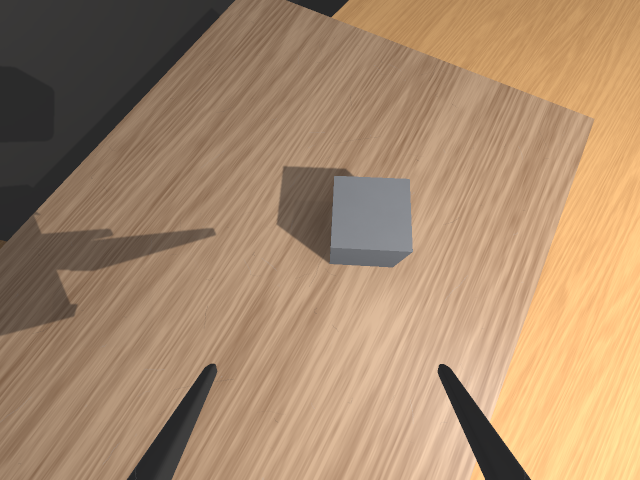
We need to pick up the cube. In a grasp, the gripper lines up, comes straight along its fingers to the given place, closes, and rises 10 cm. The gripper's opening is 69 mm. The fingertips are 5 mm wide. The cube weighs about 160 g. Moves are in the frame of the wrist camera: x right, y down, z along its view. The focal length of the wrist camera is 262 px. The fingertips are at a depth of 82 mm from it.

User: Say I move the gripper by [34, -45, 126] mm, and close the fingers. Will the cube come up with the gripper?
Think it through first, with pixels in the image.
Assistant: Open fingertips: [322, 234] and [409, 233]
Their height above the table: 32 mm
Way in: clear.
The fingers overlap it by 31 mm from their tips.
Width at the pads: 56 mm
Once gripped, the pads press on it head-on.
Weight: about 160 g
Center of mass: [365, 225]
The pads can hold that.
Answer: Yes.

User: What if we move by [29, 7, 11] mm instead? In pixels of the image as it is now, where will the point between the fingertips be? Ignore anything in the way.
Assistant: [407, 372]

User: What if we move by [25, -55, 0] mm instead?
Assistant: [405, 190]

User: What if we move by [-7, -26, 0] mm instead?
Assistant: [304, 284]

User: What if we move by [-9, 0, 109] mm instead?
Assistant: [310, 294]

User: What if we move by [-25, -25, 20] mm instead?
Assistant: [261, 278]

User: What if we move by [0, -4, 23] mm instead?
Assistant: [325, 329]

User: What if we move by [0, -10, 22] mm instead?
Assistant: [325, 314]
